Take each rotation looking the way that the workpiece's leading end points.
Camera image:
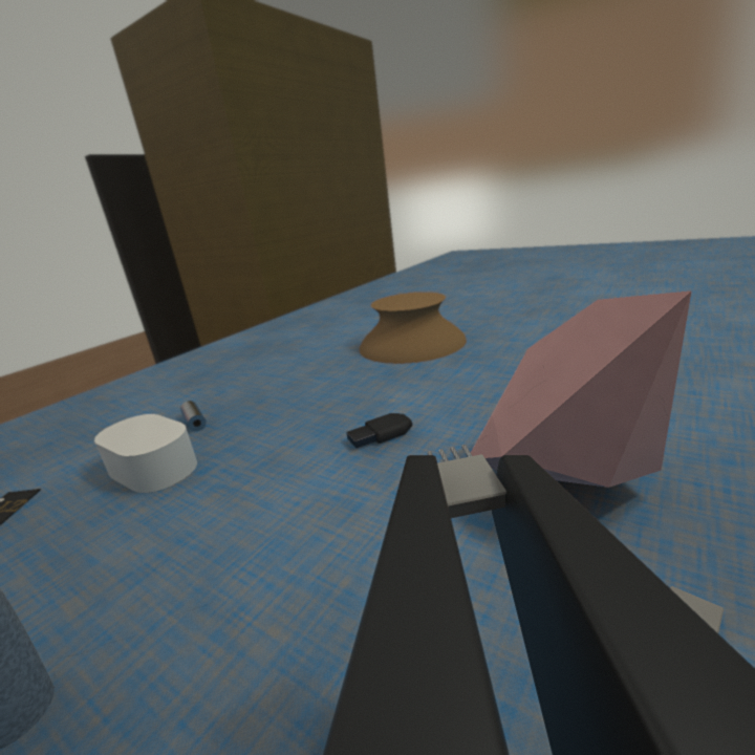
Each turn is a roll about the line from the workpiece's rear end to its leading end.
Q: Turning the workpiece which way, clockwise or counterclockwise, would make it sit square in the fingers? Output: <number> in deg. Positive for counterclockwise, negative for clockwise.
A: -7
